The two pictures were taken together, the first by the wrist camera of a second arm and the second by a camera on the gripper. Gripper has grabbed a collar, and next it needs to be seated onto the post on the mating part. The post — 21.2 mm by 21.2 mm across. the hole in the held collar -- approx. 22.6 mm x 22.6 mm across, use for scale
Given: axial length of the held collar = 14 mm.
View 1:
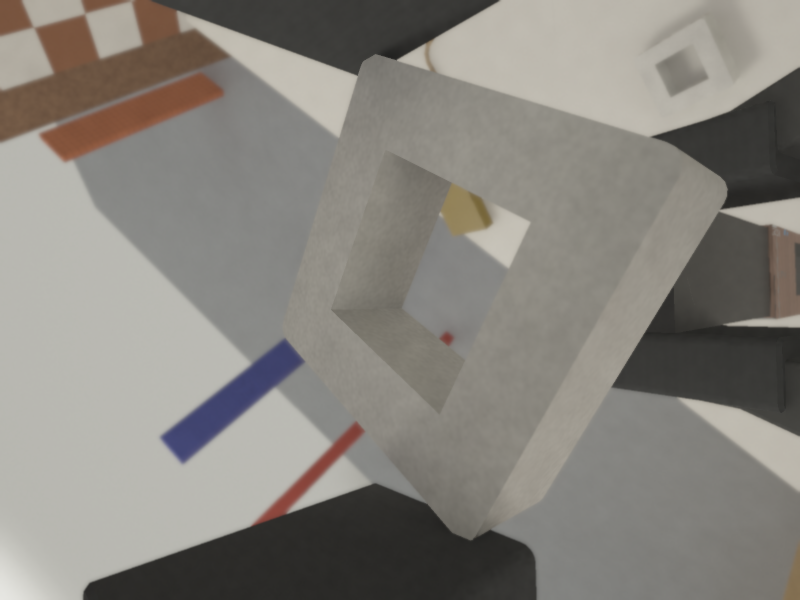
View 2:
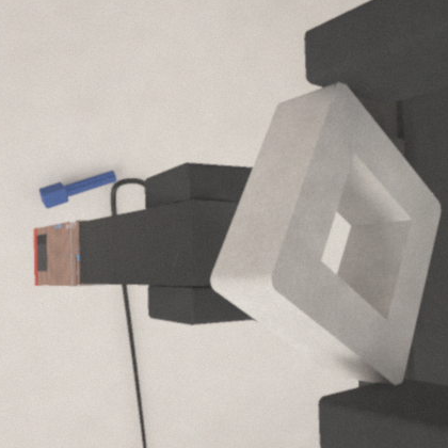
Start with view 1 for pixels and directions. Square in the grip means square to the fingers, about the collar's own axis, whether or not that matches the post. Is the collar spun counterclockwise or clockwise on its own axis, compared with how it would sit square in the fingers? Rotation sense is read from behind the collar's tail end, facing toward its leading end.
clockwise

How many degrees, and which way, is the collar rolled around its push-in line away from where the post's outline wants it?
31° clockwise.

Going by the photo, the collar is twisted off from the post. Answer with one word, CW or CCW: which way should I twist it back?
CCW

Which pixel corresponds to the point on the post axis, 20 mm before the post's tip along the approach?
[539, 265]

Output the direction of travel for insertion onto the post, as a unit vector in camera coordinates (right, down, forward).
[0.75, -0.01, 0.66]

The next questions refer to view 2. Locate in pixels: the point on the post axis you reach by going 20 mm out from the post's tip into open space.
[286, 237]

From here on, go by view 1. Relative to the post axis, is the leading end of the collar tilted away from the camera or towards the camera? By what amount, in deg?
2° away

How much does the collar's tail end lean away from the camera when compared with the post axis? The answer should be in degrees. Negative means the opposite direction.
-2

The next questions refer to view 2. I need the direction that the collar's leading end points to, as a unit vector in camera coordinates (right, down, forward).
[-0.60, 0.06, 0.80]

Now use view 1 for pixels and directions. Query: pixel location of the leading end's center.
[482, 277]

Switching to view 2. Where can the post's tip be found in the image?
[225, 242]

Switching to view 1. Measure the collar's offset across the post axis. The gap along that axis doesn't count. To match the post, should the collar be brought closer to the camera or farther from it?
Closer

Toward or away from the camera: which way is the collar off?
Away from the camera

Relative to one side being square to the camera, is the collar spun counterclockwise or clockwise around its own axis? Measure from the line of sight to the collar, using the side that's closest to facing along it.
clockwise

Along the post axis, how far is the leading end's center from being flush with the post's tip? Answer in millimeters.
28.9 mm

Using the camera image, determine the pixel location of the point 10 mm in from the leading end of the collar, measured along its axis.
[433, 275]

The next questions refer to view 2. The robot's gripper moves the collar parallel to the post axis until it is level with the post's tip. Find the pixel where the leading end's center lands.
[216, 249]

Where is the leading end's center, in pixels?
[308, 243]

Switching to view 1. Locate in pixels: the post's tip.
[604, 268]

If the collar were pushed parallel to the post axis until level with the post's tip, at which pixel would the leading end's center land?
[586, 279]

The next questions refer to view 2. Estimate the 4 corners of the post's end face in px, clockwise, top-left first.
[191, 199], [253, 203], [256, 282], [194, 286]
